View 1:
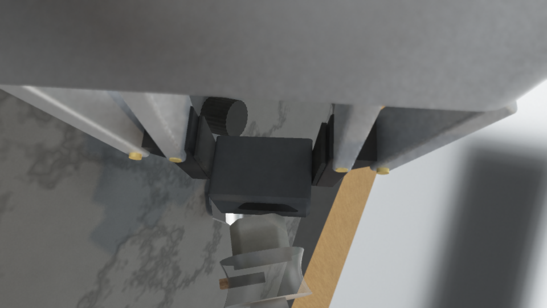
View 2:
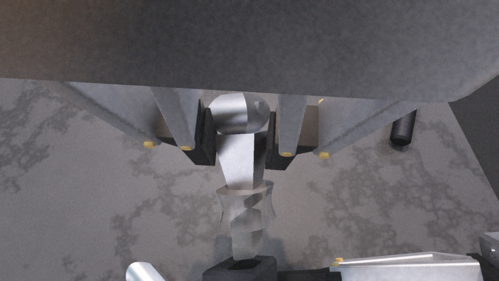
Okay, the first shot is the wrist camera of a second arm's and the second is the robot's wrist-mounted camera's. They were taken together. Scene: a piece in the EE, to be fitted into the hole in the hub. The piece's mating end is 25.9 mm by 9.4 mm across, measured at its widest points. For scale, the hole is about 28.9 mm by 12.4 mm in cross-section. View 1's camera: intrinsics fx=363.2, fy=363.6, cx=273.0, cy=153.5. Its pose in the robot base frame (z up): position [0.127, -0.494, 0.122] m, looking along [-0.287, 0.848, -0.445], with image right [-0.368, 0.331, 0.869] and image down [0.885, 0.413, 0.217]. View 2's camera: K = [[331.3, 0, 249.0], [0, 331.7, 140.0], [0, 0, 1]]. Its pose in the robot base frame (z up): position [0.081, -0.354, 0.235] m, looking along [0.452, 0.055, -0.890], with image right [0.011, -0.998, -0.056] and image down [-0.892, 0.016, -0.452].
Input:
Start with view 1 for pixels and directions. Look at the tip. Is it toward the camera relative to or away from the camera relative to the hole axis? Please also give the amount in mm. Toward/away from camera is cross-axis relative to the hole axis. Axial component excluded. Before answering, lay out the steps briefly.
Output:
View 1: tip at (256, 218), hole at (266, 207)
View 2: tip at (250, 251), hole at (246, 264)
Let g be the gap along the axis, d the offset away from view 1's camera, and s the offset to the right in view 1
s ≈ -4.3 mm
In view 1 it looks 5.5 mm out along the axis: 0.96 g + 0.28 d = 5.5
In view 2 it looks 2.3 mm across the axis (right is positive): -0.9 d - 0.44 s = 2.3
Solving: g = 5.9 mm, d = -0.5 mm
So: Toward, 0.5 mm
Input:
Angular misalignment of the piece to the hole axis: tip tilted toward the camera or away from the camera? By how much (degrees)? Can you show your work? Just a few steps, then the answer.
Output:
If it were straight, the piece would be seen about 76° from end-on
It's seen about 74° from end-on
Its tail end leans 76 - 74 = 2° toward the camera, so its tip points away from the camera
So: Away, 2 degrees
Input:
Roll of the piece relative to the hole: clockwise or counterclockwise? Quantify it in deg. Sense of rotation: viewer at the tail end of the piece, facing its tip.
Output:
Clockwise, 4 degrees
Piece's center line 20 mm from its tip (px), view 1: (262, 263)
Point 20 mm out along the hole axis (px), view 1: (263, 251)
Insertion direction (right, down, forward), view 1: [0.07, -0.91, 0.41]
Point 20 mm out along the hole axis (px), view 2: (246, 225)
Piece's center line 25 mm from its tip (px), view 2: (247, 205)
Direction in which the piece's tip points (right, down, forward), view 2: [0.07, 0.99, 0.08]
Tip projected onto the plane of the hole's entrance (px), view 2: (250, 262)
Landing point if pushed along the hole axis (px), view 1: (257, 206)
